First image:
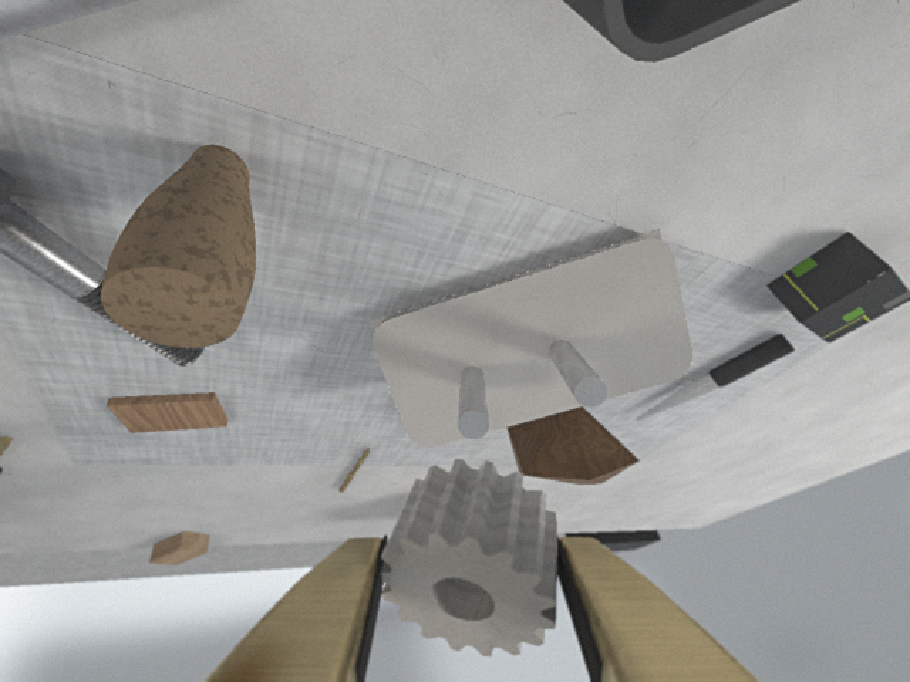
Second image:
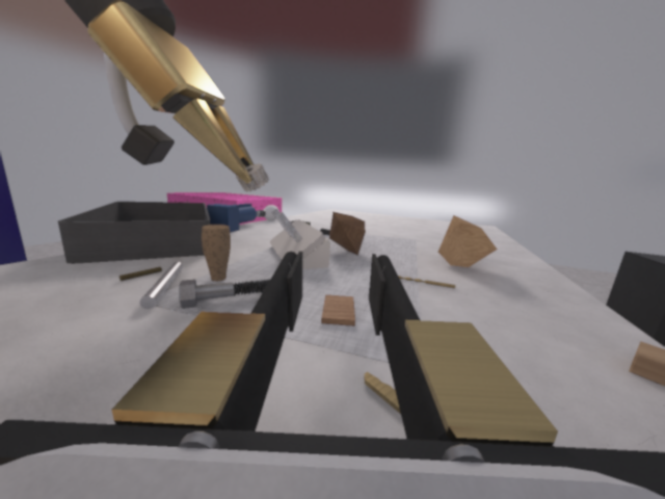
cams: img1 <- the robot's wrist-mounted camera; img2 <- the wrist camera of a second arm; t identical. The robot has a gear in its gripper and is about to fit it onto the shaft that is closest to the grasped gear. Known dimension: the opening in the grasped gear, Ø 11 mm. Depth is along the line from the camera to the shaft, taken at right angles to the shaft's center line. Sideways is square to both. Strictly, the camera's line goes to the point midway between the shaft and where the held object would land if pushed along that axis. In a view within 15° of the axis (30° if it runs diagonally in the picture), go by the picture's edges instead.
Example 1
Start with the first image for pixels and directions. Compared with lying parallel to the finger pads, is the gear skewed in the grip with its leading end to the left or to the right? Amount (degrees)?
right, 14°

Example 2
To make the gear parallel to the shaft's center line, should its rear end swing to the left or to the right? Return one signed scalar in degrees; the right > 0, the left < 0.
12

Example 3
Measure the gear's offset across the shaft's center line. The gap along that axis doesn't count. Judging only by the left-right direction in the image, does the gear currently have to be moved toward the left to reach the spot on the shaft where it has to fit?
Yes

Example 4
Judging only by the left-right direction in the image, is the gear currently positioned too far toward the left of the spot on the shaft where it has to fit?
No

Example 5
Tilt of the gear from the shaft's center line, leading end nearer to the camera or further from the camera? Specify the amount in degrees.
nearer, 10°

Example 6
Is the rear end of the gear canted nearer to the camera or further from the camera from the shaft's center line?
further

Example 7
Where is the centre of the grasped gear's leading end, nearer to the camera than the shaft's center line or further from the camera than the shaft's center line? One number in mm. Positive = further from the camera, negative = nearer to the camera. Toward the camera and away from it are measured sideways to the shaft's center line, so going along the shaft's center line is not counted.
0.1

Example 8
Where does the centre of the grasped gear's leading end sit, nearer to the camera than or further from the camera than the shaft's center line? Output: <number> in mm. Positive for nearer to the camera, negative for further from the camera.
-0.1
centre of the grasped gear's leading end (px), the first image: [480, 518]
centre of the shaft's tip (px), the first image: [473, 425]
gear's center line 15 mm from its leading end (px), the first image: [465, 588]
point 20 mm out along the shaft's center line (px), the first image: [474, 461]
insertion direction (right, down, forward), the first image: [0.03, -0.27, 0.96]
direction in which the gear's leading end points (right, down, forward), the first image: [0.23, -0.43, 0.87]
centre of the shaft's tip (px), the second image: [279, 214]
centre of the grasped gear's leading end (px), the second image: [256, 184]
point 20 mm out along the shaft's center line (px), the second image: [268, 200]
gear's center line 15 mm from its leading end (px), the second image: [249, 172]
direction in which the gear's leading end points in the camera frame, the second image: [0.32, 0.72, 0.62]
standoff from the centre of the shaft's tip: 41.3 mm
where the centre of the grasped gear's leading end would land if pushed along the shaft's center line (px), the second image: [279, 214]
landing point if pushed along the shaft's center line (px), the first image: [476, 425]

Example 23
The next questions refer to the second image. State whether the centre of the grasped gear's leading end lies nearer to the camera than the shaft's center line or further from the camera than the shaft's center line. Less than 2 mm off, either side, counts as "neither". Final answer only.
neither
